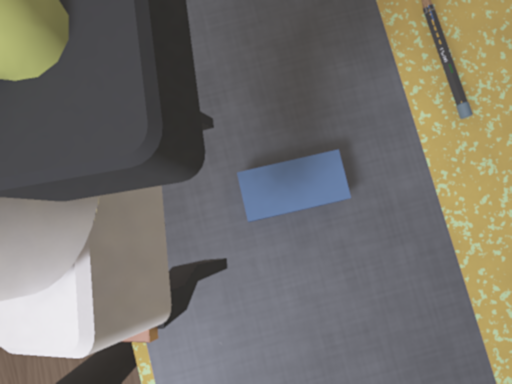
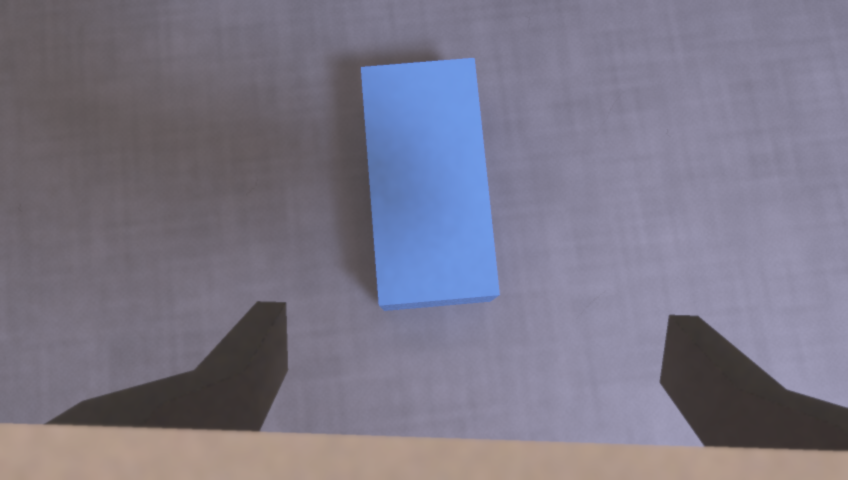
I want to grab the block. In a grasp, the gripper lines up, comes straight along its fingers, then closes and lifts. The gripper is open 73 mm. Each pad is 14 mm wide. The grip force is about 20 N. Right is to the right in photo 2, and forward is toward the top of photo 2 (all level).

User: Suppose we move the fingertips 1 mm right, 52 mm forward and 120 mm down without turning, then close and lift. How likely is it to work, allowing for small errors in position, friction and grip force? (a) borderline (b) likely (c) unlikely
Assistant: b

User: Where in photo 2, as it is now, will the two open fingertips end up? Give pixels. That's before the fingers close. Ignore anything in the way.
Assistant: (358, 207) and (547, 213)

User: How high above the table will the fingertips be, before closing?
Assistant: 12 mm
